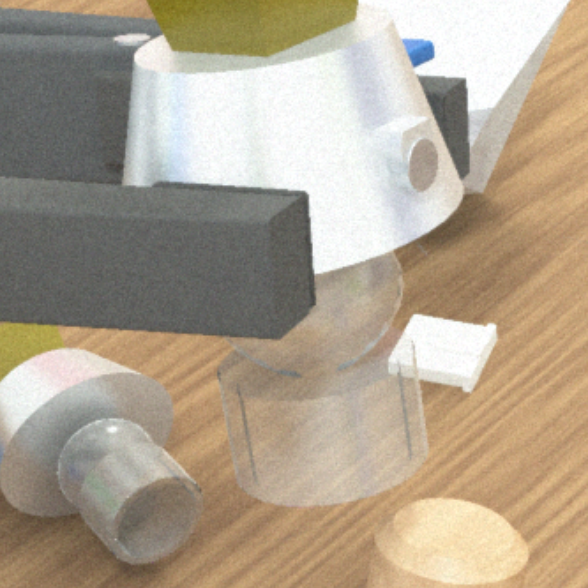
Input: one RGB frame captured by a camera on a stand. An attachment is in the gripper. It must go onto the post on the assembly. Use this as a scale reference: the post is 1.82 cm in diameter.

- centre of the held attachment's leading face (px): (332, 462)
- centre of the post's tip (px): (454, 528)
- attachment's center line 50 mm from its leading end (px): (266, 42)
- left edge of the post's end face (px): (393, 519)
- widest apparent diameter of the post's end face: 121 px
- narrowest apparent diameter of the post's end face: 59 px
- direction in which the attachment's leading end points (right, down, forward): [0.08, 0.91, 0.41]
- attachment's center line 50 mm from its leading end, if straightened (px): (389, 46)
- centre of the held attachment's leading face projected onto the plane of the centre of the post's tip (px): (329, 489)
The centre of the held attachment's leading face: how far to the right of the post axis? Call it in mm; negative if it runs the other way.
-15
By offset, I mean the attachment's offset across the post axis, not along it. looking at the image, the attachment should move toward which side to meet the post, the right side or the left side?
the right side
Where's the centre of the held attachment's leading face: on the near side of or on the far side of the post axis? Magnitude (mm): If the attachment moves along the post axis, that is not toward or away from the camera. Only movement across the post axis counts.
far side, 5 mm
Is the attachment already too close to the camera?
No
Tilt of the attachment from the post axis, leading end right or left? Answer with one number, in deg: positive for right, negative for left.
15
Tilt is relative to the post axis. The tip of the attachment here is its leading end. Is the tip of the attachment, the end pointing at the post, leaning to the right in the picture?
Yes
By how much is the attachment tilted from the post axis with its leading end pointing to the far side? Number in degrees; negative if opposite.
0
